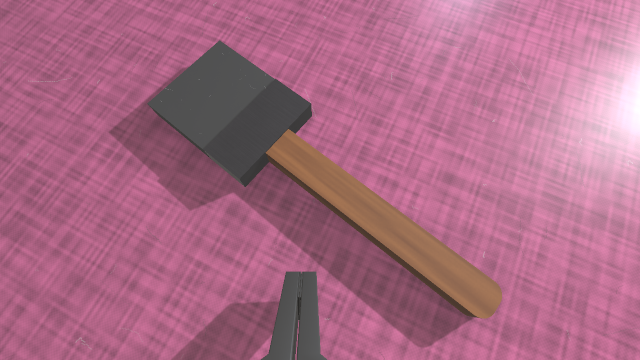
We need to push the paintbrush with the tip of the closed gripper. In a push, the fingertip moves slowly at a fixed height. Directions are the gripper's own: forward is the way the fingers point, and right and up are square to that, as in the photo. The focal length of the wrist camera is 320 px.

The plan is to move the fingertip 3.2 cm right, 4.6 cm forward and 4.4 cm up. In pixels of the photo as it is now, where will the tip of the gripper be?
[365, 154]

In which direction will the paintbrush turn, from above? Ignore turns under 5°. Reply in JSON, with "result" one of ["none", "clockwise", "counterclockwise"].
{"result": "counterclockwise"}
